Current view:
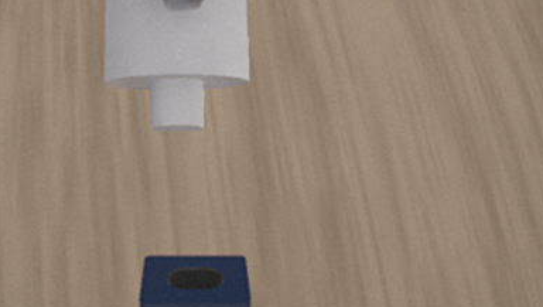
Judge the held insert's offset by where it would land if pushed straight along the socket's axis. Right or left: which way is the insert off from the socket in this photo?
It's off to the left.
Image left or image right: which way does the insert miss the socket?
Image left
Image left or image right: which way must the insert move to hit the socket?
Image right
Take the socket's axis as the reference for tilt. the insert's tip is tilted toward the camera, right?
yes
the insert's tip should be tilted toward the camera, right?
no
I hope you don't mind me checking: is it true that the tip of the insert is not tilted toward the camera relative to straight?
No
